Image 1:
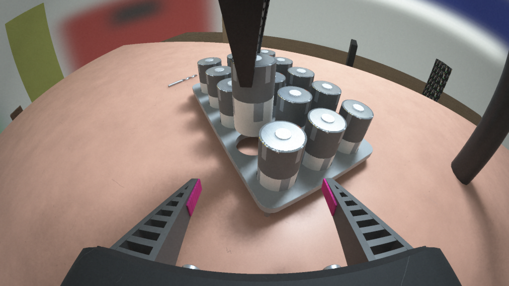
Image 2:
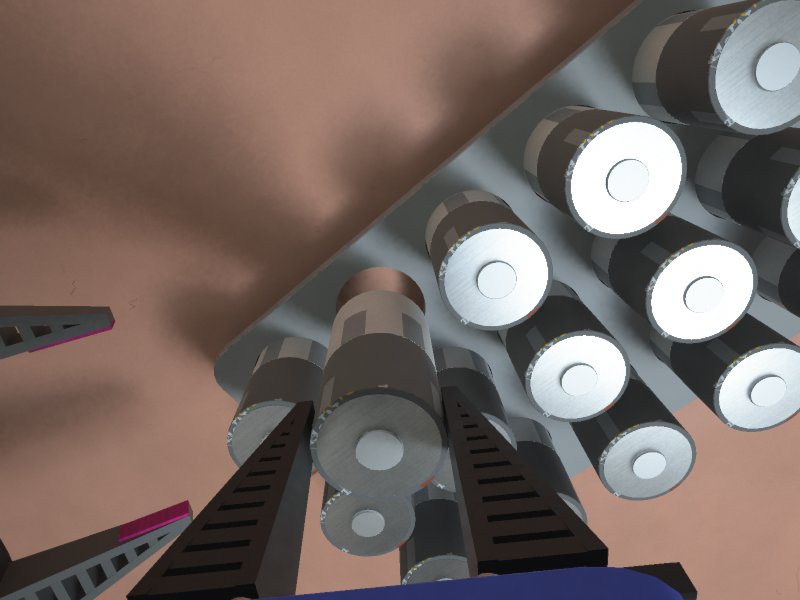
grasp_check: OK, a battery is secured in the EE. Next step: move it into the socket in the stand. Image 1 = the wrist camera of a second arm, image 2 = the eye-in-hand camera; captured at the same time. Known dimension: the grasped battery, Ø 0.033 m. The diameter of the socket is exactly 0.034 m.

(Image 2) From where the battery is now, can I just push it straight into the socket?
Yes. It's lined up and straight, so slide it straight in.
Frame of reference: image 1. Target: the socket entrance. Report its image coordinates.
(252, 142)
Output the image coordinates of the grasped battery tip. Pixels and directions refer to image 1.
(252, 124)
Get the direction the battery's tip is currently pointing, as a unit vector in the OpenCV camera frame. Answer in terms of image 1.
[-0.02, 0.70, 0.71]
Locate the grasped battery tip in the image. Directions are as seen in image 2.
(380, 334)
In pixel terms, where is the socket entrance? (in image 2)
(380, 309)
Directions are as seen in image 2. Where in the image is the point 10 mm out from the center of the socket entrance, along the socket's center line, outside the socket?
(380, 320)
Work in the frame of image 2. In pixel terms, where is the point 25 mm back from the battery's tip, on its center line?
(380, 371)
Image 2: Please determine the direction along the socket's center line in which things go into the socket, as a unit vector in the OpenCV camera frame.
[-0.03, -0.38, 0.92]
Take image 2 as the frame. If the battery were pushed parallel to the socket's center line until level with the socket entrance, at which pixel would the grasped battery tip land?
(380, 309)
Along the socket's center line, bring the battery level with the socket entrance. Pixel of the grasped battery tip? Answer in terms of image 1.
(252, 142)
